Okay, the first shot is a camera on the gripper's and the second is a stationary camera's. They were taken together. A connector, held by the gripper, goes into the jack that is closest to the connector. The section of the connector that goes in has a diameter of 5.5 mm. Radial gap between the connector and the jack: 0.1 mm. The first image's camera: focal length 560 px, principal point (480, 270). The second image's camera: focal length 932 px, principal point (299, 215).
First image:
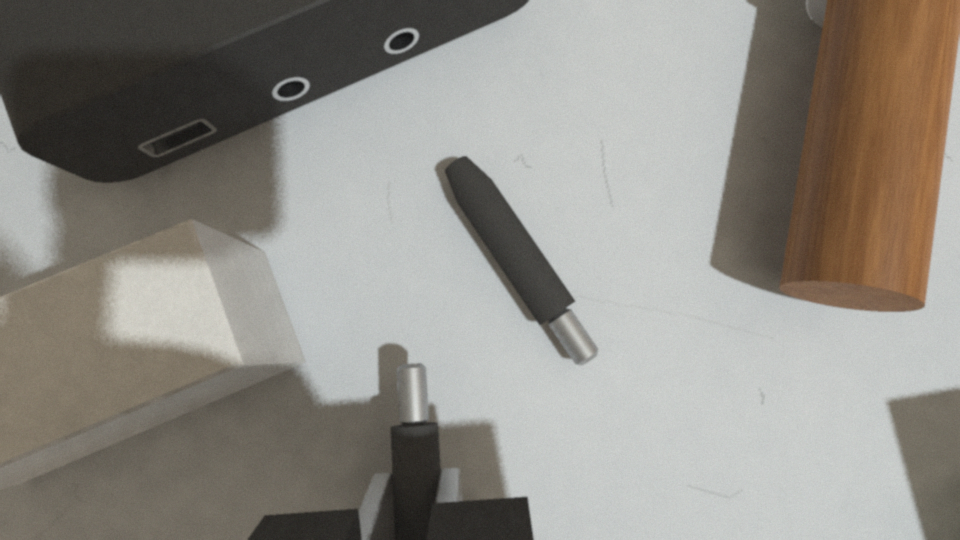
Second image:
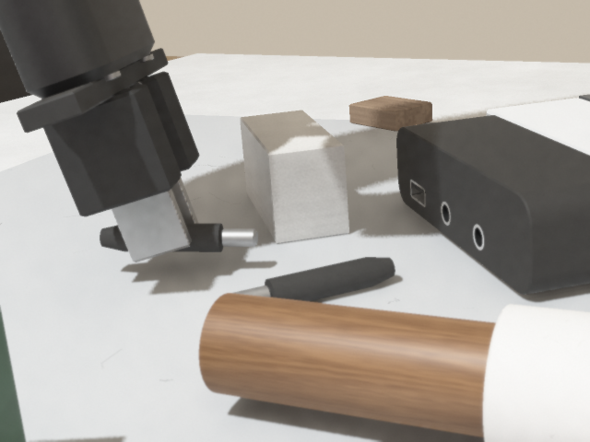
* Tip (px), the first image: (411, 363)
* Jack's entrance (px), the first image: (291, 89)
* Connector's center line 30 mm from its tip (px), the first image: (420, 536)
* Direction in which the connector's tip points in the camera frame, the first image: [-0.07, -0.98, 0.18]
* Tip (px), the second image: (257, 237)
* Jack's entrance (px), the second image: (445, 213)
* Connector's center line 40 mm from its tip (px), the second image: (128, 237)
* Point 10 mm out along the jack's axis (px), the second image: (416, 218)
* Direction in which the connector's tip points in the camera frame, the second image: [0.99, 0.00, -0.12]
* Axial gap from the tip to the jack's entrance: 61 mm
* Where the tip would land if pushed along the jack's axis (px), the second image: (445, 209)
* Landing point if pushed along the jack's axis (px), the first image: (289, 85)

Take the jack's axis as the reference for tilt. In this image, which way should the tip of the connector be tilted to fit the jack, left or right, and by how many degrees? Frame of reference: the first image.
Left, 21 degrees

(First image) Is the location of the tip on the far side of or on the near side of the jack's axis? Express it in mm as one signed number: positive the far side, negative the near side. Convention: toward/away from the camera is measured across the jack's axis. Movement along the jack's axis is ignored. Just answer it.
-1
